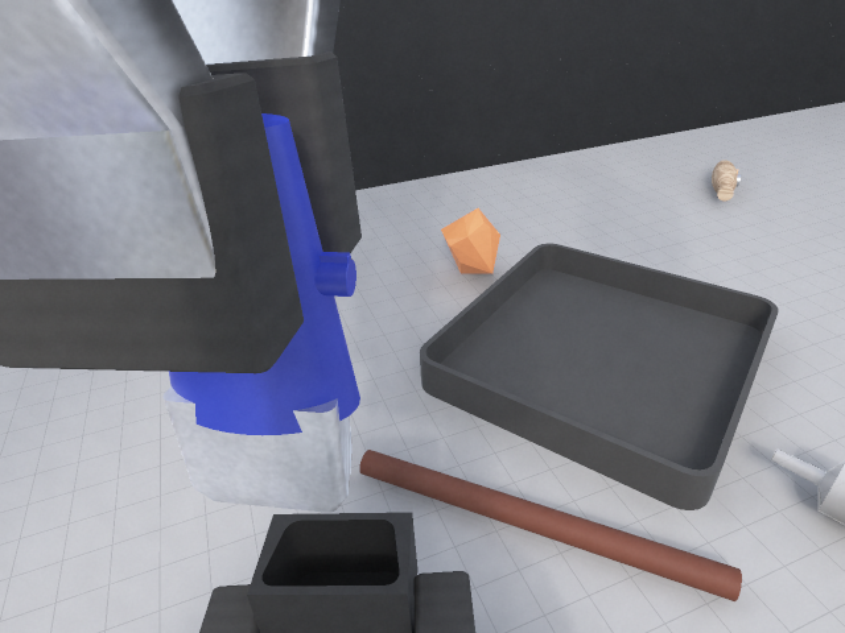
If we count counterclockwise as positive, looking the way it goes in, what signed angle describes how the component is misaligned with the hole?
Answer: -5.9°
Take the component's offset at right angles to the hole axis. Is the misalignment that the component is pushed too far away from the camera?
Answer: No
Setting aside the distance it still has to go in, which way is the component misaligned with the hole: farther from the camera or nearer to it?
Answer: Nearer
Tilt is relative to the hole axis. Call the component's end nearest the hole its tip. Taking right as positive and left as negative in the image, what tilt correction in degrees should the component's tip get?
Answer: 1.6°
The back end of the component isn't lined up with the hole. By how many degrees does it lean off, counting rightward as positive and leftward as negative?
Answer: +1.6°
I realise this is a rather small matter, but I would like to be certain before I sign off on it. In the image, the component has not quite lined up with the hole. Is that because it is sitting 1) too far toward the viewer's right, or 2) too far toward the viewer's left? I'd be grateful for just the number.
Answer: 2
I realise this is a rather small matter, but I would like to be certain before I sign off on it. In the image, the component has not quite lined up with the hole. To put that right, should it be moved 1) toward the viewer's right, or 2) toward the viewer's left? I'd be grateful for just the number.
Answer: 1
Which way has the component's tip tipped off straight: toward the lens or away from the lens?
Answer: Away from the lens, by 1.7°.
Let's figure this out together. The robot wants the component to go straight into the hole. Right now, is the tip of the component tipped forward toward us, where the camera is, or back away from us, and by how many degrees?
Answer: Back away from us, 1.7 degrees.
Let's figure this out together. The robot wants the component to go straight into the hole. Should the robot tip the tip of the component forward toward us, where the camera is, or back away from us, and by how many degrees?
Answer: Forward toward us, 1.7 degrees.
